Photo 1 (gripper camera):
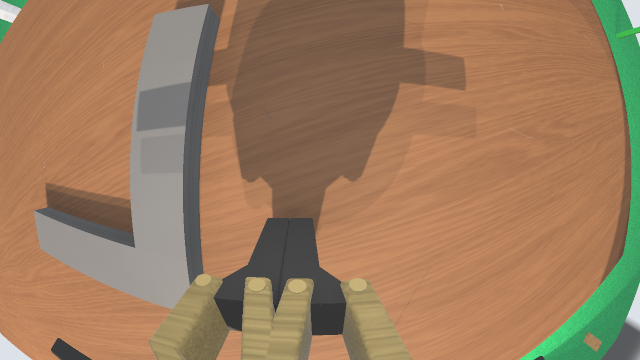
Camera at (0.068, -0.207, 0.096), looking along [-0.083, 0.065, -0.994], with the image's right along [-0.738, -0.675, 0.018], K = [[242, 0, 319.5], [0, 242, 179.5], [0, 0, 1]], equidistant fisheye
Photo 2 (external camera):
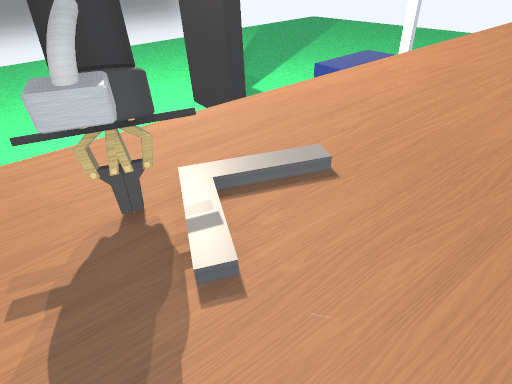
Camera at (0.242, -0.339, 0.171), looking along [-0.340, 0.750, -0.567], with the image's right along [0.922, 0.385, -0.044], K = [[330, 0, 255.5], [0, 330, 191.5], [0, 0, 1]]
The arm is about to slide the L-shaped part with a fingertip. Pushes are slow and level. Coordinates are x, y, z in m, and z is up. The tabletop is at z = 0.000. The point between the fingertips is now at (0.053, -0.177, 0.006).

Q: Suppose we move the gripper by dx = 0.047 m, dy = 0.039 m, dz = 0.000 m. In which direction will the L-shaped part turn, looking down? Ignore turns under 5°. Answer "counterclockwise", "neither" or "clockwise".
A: neither

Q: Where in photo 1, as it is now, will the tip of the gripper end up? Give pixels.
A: (160, 221)
